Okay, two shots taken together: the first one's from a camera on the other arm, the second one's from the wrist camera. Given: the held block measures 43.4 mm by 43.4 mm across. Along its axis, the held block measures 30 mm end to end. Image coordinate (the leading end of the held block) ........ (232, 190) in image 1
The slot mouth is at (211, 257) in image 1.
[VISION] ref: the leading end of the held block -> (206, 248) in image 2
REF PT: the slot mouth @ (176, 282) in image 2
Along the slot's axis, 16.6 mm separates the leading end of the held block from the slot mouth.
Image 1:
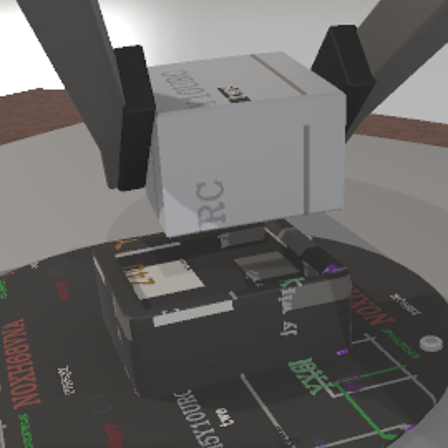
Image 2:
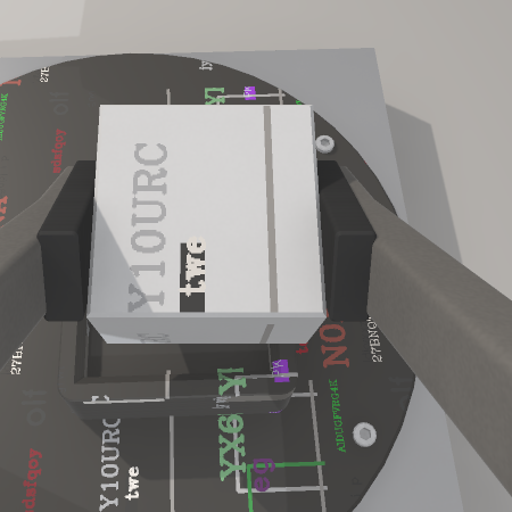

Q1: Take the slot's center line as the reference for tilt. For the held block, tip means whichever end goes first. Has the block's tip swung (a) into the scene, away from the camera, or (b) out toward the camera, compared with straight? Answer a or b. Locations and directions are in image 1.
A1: a

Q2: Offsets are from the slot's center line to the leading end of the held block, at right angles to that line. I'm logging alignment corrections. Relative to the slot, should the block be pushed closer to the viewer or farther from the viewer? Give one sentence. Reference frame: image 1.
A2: It should be pushed closer to the viewer.

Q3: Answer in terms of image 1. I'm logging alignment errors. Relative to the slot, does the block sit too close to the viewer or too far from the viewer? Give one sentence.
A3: It sits too far from the viewer.

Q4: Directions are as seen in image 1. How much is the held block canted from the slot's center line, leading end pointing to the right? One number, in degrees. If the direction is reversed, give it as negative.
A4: -2

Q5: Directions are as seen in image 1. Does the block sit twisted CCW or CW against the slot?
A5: It sits twisted 2° CW.

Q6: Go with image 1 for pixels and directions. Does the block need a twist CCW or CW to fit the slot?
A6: It needs a 2° twist CCW.

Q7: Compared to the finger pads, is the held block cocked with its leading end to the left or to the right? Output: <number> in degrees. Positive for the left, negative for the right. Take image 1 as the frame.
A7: 0

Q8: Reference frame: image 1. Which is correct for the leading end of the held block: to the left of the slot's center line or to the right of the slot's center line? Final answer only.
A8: Right

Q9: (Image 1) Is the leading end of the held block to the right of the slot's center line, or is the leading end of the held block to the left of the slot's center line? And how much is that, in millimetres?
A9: Right, 7 mm

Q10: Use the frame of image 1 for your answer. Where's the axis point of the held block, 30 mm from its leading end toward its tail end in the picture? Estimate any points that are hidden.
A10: (227, 78)

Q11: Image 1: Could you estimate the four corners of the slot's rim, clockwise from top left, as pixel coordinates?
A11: (113, 248), (263, 219), (323, 269), (146, 305)

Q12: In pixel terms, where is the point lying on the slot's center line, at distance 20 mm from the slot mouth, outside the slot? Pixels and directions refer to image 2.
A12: (173, 250)

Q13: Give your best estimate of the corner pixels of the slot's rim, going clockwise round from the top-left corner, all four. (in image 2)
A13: (91, 206), (259, 201), (272, 368), (82, 375)

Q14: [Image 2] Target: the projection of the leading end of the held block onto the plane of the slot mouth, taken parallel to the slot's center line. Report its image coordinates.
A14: (206, 275)

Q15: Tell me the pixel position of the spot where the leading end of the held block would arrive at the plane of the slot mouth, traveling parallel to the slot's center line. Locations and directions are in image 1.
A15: (237, 250)

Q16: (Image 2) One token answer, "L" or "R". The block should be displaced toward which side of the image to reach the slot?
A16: L

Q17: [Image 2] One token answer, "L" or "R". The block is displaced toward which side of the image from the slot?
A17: R
